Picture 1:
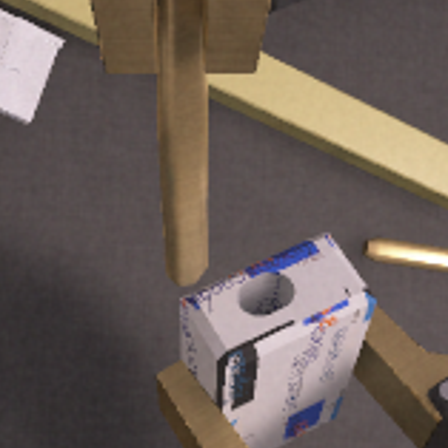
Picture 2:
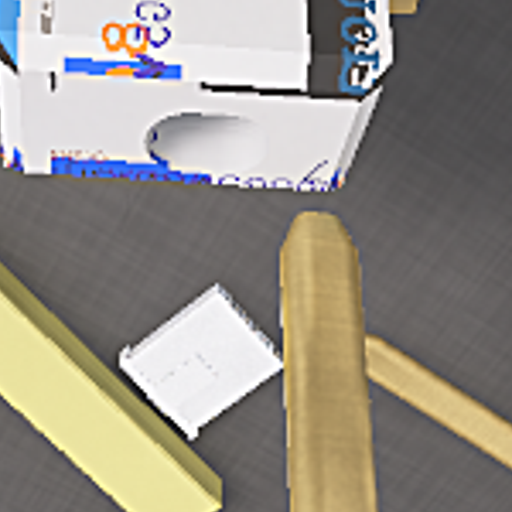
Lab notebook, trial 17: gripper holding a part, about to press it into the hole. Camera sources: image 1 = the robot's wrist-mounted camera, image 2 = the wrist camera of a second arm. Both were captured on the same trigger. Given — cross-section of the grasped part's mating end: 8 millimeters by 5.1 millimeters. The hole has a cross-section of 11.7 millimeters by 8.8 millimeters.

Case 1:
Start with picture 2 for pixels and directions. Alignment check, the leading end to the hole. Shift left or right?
Left
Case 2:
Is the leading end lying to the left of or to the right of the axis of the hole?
Right
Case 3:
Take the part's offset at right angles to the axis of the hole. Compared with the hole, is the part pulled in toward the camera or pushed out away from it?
Pushed out
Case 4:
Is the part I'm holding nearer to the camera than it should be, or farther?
It's farther than it should be.
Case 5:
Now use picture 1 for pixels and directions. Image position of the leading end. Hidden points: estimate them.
(186, 278)
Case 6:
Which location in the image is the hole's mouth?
(265, 293)
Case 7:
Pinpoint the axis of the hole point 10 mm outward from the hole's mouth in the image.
(269, 266)
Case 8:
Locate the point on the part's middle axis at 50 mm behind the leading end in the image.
(182, 99)
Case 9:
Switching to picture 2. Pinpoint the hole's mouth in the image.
(207, 144)
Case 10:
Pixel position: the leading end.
(317, 221)
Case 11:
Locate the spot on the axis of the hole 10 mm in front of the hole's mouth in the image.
(208, 237)
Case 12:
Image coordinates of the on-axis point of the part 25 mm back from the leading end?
(330, 451)
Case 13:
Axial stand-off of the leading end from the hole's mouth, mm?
1.1 mm
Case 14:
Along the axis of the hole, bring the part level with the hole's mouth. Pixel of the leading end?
(316, 211)
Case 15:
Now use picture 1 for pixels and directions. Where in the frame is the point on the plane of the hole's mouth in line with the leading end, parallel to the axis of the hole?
(186, 281)
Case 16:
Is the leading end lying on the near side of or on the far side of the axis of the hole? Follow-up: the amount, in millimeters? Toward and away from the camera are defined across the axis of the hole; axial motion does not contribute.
Far side, 1.8 mm
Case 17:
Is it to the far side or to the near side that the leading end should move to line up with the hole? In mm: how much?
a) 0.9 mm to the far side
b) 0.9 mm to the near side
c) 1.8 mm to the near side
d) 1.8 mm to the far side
c
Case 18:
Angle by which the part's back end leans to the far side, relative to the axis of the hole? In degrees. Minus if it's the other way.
0
